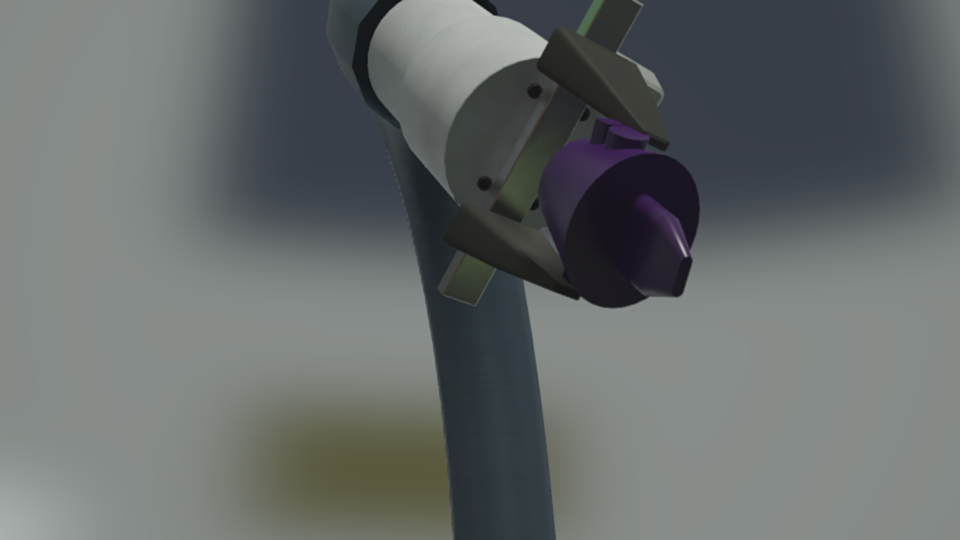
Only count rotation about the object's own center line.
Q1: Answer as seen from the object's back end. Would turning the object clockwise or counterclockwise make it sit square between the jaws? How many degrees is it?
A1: counterclockwise, 18.1°

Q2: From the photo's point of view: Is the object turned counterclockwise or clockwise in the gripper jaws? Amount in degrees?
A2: counterclockwise, 18.1°

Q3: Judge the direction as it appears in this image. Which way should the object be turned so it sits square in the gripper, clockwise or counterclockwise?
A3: clockwise

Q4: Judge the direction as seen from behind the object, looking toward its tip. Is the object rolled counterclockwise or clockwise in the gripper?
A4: clockwise
